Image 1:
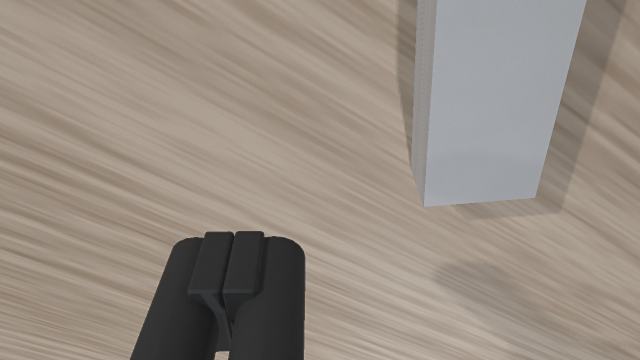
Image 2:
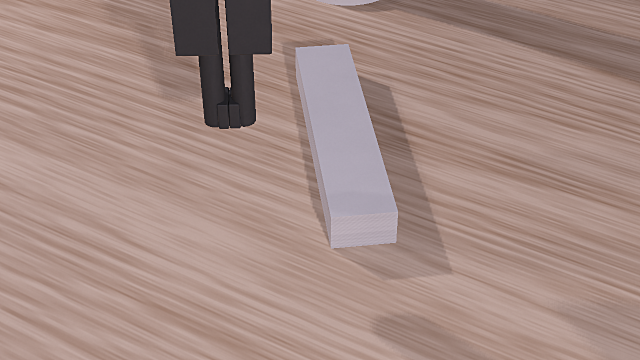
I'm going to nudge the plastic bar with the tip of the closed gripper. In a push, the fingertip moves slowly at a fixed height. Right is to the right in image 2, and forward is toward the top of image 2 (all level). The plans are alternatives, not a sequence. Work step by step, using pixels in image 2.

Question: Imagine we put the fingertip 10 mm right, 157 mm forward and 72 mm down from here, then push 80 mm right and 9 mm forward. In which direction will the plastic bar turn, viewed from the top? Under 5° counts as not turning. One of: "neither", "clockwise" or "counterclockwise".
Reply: Center of mass: (340, 135)
Path: (264, 79) to (369, 72)
Looking along the push, its line passes 87 mm left of the center of mass.
Pushing on the left turns it clockwise.
Answer: clockwise

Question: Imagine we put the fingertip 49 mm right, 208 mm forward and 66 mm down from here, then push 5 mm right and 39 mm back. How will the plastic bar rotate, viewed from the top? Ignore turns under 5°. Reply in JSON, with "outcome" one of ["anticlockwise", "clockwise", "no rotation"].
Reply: Center of mass: (340, 135)
Path: (316, 38) to (322, 63)
The line of the push goes through the center of mass.
That leaves almost no lever to turn it.
Answer: {"outcome": "no rotation"}

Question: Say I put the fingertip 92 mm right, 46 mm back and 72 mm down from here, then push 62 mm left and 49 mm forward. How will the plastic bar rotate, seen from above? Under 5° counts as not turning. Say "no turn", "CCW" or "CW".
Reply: Center of mass: (340, 135)
Path: (386, 263) to (284, 209)
Looking along the push, its line passes 79 mm left of the center of mass.
Pushing on the left turns it clockwise.
Answer: CW
